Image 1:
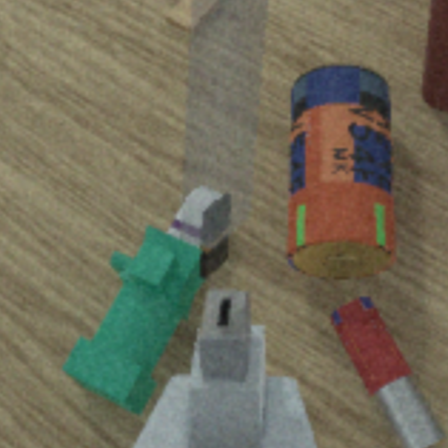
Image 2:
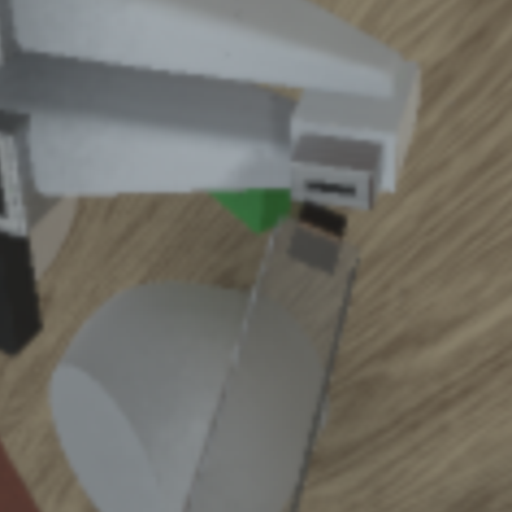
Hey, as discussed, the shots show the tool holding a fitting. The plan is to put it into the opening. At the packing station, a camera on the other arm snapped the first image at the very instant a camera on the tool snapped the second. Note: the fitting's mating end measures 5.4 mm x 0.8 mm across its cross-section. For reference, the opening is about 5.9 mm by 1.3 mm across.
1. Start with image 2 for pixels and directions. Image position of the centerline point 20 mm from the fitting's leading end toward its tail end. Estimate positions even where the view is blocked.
[288, 339]
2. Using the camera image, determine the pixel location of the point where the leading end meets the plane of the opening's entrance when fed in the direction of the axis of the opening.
[336, 181]
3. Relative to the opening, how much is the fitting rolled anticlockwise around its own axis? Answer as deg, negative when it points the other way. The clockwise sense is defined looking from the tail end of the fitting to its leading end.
-22
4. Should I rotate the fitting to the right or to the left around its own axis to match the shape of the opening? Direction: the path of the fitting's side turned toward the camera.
left
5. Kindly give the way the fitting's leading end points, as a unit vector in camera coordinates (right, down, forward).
[0.20, -0.61, 0.77]
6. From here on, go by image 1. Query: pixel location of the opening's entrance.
[224, 311]
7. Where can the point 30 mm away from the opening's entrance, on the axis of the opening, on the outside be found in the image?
[211, 75]
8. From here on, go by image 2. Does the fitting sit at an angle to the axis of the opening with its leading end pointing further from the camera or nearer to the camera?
nearer
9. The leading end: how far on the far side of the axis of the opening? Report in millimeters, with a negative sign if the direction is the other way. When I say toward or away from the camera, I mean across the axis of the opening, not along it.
-1.2
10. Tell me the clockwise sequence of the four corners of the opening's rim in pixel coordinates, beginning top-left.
[306, 180], [355, 186], [355, 196], [306, 189]
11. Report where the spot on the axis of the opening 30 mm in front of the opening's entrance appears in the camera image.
[265, 359]
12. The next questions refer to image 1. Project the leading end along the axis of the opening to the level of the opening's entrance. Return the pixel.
[216, 308]
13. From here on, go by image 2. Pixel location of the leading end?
[325, 209]
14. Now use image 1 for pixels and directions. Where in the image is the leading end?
[213, 268]
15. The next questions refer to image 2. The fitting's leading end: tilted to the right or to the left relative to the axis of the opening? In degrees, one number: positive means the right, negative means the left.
-3
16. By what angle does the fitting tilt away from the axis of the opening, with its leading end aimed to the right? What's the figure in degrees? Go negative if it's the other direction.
-3
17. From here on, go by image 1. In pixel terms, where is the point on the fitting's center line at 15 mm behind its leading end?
[220, 152]
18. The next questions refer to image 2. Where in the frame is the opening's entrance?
[330, 188]
